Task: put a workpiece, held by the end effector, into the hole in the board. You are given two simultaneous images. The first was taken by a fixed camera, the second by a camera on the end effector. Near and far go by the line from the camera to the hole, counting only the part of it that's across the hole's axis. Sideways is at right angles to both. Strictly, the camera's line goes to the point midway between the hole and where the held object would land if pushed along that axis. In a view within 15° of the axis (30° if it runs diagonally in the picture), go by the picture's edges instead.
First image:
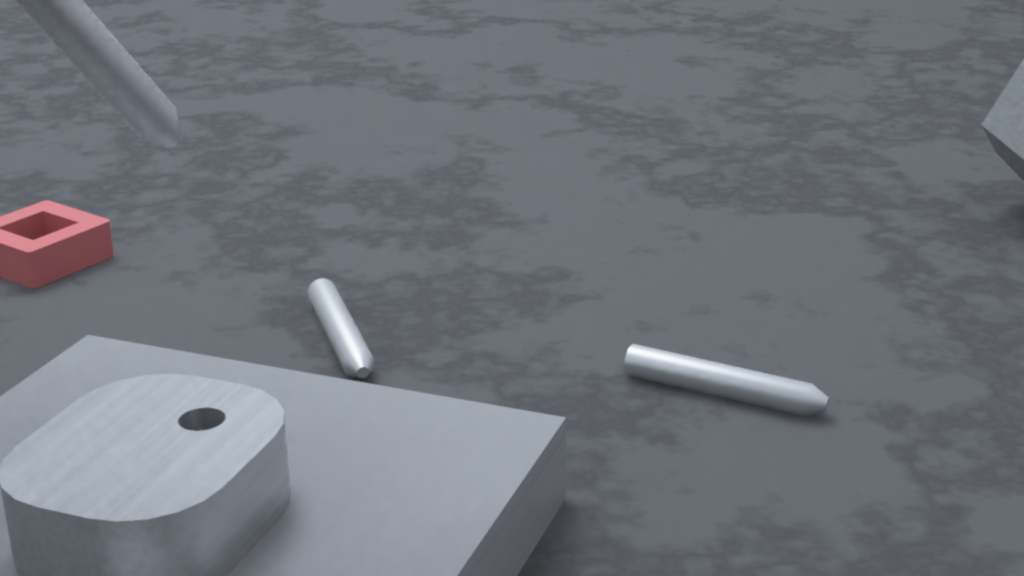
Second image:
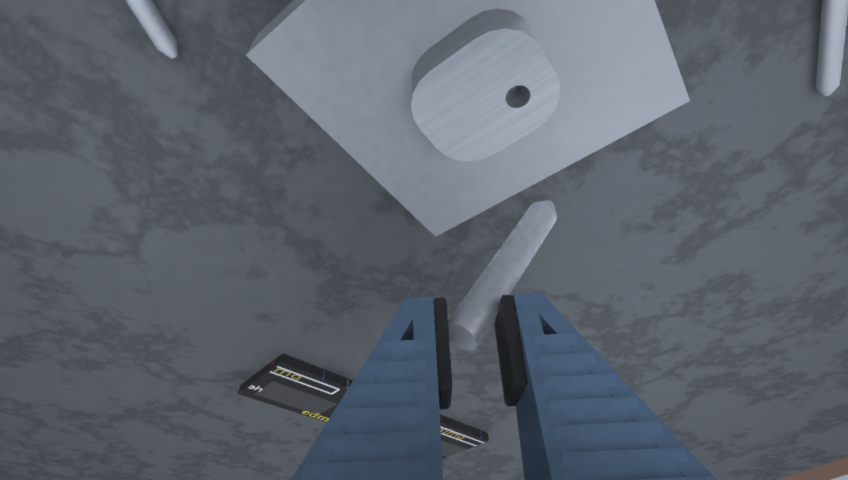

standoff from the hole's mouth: 4.04 cm
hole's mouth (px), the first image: [201, 419]

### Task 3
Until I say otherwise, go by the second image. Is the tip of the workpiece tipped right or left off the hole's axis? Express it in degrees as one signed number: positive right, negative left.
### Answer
29.8

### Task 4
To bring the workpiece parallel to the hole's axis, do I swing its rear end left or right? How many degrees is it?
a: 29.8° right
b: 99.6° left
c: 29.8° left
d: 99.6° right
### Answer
a
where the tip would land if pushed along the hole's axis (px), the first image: [205, 425]
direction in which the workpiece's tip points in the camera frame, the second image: [0.53, -0.59, 0.61]
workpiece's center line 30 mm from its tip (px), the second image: [480, 305]
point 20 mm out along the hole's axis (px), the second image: [532, 140]
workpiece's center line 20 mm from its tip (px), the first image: [68, 22]

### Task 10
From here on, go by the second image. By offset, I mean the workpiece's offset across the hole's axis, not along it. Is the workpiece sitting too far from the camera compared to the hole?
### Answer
Yes

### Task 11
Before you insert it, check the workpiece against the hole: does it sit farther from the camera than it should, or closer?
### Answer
Farther
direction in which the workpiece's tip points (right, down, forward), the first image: [0.48, 0.64, 0.60]
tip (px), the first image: [174, 141]

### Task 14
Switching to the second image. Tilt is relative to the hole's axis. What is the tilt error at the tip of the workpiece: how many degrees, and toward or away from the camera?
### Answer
16.2° away from the camera

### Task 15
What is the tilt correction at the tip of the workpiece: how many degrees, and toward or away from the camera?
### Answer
16.2° toward the camera
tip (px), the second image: [548, 204]
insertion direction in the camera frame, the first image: [0.01, 0.91, 0.41]
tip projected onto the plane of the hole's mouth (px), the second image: [516, 103]
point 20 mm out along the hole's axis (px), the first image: [187, 285]
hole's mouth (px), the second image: [518, 96]

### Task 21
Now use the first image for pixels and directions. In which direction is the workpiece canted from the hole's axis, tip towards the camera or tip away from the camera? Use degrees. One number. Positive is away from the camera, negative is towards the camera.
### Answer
11.2

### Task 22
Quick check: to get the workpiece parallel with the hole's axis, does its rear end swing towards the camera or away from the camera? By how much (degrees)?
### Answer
away, 11.2°
